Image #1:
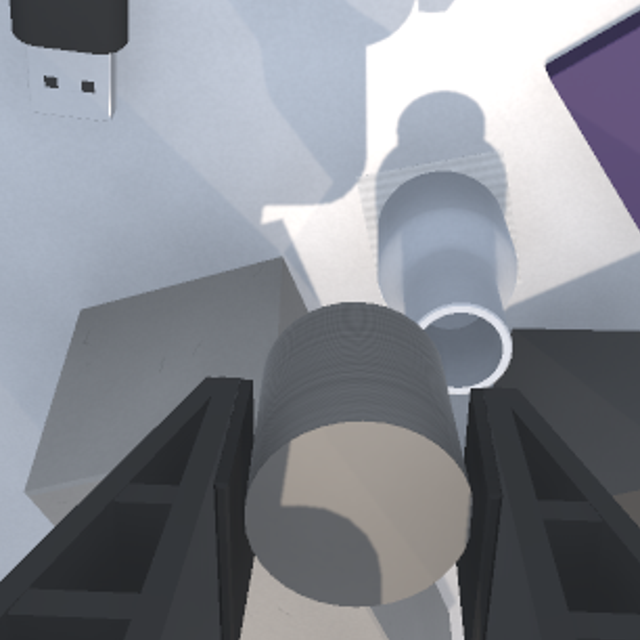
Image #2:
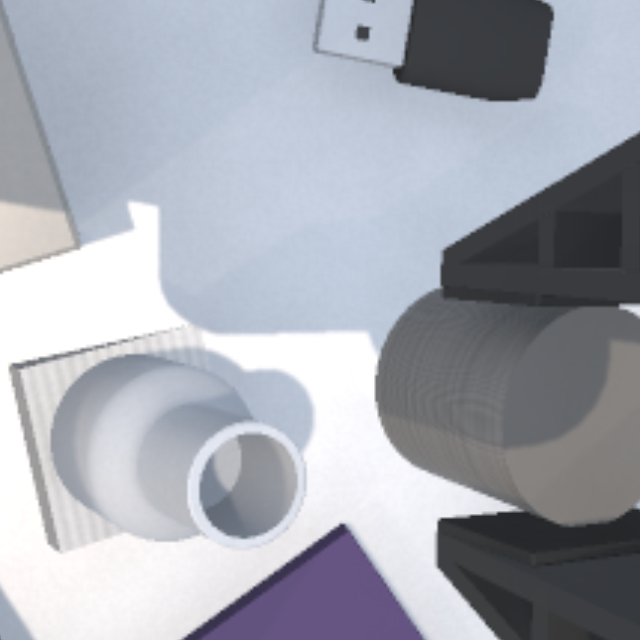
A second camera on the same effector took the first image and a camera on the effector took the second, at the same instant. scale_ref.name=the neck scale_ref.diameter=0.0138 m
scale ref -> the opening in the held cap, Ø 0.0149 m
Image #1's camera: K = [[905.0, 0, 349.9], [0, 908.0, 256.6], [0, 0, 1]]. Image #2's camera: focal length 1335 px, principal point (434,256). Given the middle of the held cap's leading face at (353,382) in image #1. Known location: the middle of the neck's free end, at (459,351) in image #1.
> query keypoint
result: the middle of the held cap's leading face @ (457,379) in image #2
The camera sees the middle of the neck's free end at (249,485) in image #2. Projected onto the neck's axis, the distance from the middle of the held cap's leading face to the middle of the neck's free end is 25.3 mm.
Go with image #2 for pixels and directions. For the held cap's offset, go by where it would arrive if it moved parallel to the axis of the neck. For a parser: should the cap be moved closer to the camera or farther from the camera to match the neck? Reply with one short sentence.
It should be moved closer to the camera.
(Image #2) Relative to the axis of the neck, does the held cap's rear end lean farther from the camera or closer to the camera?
Farther
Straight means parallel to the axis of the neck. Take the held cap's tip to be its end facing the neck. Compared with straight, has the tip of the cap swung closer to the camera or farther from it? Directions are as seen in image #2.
closer
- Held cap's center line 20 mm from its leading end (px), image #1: (359,511)
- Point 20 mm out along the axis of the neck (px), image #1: (473,442)
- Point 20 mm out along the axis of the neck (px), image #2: (330,520)
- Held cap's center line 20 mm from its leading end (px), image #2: (588,414)
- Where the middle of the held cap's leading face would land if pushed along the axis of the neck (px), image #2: (339,357)
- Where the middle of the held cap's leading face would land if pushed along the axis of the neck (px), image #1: (358,274)
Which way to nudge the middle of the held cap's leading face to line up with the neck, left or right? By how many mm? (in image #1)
Right, 12.3 mm
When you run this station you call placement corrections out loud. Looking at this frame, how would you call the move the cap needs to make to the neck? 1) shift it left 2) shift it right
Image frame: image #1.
2
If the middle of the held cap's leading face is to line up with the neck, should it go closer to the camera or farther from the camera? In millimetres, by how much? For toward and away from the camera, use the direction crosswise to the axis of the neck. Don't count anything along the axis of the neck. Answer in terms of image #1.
Farther, 12.0 mm
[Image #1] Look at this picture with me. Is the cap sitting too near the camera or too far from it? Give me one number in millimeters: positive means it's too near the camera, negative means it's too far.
+12.0 mm
